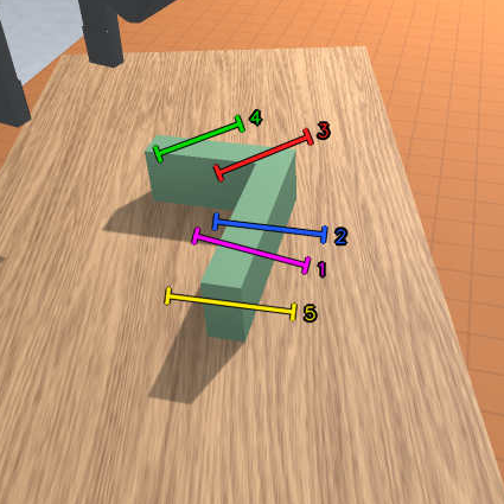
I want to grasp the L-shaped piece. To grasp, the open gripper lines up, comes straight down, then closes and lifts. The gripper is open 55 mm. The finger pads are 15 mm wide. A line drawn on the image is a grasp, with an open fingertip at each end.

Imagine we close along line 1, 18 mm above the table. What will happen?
It's held firmly, and lifts cleanly.
